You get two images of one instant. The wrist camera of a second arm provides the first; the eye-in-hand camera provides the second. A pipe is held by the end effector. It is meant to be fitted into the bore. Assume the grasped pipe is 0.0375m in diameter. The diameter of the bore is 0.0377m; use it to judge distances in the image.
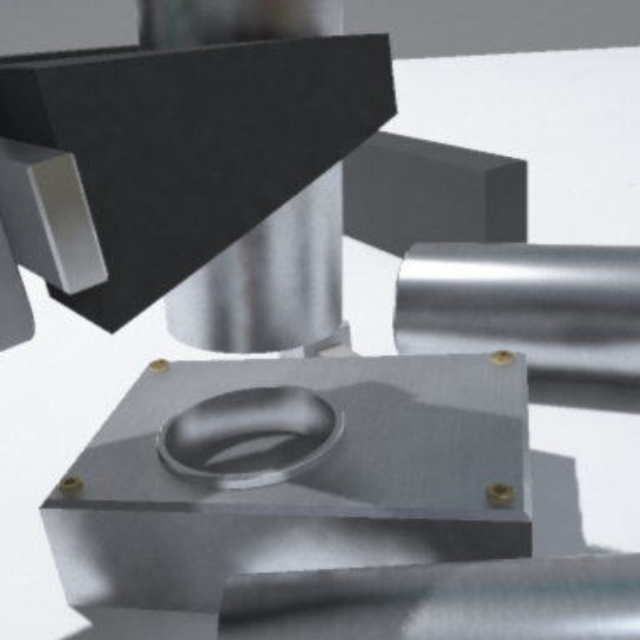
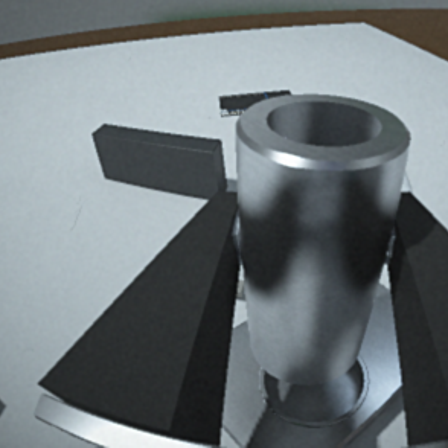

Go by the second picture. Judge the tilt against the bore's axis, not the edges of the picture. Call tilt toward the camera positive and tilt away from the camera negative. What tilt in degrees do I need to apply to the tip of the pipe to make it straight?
-5°
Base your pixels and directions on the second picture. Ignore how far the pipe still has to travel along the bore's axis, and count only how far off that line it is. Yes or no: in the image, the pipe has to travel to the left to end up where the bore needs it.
No
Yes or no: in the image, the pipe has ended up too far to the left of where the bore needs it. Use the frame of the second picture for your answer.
Yes
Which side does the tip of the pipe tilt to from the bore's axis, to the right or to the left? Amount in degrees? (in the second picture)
left, 2 degrees
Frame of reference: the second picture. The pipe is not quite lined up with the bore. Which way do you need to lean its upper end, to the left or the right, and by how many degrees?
To the left, 2°
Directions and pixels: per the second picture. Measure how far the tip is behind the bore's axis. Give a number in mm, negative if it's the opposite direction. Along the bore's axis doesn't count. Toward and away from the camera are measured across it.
+7.0
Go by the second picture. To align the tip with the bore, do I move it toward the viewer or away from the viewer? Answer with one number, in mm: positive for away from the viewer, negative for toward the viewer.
-7.0
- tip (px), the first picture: (254, 318)
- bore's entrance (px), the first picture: (249, 427)
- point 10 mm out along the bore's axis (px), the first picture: (242, 386)
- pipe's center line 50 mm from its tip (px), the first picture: (241, 69)
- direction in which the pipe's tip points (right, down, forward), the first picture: [0.05, 0.89, 0.45]
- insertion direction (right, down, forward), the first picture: [0.15, 0.88, 0.46]
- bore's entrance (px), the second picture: (314, 378)
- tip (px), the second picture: (305, 338)
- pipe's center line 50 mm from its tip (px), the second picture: (314, 235)
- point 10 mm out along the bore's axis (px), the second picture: (314, 369)
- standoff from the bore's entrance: 22.2 mm
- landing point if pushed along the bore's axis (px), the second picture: (305, 362)
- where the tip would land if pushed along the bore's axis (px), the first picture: (268, 410)
